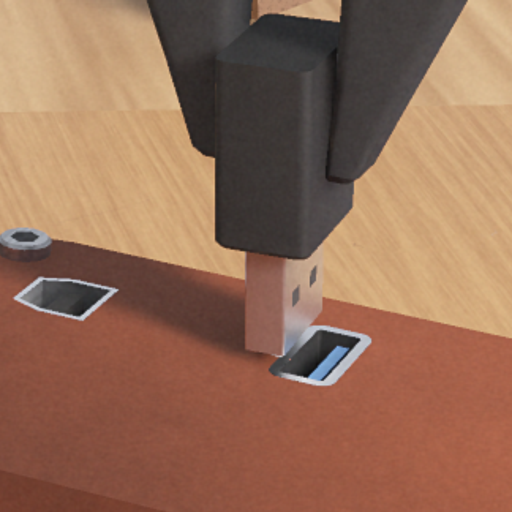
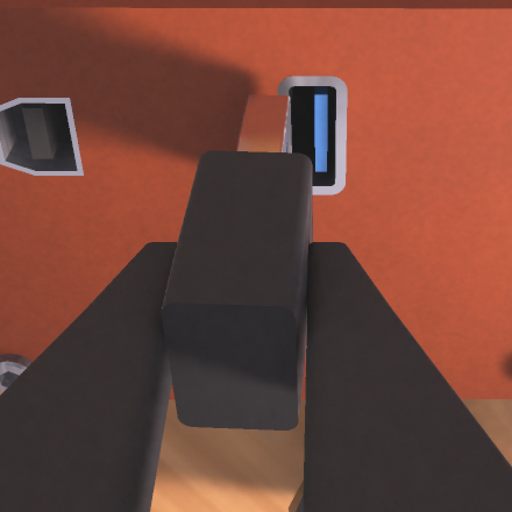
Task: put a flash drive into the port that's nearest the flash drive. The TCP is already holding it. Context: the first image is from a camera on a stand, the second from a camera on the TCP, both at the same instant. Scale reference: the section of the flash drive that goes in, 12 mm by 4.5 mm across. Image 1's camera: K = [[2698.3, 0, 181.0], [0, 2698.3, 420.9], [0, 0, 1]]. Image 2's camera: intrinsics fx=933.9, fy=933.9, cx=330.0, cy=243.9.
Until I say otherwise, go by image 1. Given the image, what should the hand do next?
Tilt the flash drive's tail end 4° to the right and 3° away from the viewer, pivoting on its leading end. Shift the flash drive 0.0041 m to the right and 0.0018 m toward the viewer. Then push it straight in.
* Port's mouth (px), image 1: (320, 355)
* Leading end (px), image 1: (283, 331)
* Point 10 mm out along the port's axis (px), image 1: (329, 268)
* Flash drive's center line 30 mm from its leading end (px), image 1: (286, 65)
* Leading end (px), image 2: (270, 142)
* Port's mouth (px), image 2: (312, 137)
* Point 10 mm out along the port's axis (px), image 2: (312, 188)
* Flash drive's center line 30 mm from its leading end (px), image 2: (236, 348)
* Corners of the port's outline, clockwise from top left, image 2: (288, 86), (336, 86), (335, 186), (291, 186)
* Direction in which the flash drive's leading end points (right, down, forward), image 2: [0.04, -0.65, 0.76]
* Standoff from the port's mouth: 0.0016 m
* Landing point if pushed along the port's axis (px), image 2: (271, 134)
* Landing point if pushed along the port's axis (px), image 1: (282, 344)
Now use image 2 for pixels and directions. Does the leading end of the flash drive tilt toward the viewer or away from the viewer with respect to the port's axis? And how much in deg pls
Toward, 4°
